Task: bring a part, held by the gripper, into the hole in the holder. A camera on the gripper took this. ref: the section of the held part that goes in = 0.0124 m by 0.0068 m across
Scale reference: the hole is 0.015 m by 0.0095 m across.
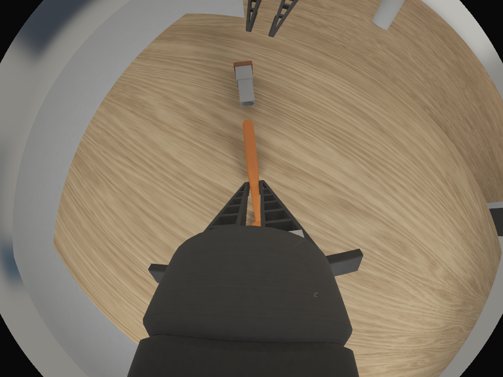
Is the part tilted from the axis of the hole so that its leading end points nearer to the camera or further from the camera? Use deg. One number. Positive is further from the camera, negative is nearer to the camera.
-5.5

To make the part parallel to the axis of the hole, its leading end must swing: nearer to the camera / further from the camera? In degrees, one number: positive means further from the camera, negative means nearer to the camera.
5.5

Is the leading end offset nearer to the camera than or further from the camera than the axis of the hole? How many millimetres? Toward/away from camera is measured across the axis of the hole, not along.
Can't tell exactly from this view: somewhere between 11 mm nearer and 1 mm nearer. I'd look again from closer, or from another side.

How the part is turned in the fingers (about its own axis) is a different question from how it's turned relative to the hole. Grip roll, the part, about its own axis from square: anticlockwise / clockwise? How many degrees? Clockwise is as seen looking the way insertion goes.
Can't tell exactly from this view: probably between 11.0° clockwise and 32.0° anticlockwise. A closer look or another angle would help.

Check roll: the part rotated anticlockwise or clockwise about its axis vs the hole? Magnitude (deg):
Hard to tell from this view: probably between 5.0° clockwise and 37.0° anticlockwise. A closer look or another angle would help.
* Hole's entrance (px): (247, 103)
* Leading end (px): (247, 120)
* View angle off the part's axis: 66.7°
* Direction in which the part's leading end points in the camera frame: [-0.10, -0.99, 0.02]
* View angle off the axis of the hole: 55.8°
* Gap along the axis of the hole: 26 mm
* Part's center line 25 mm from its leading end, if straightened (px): (249, 140)
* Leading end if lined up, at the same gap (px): (249, 121)
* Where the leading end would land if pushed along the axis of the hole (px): (245, 102)
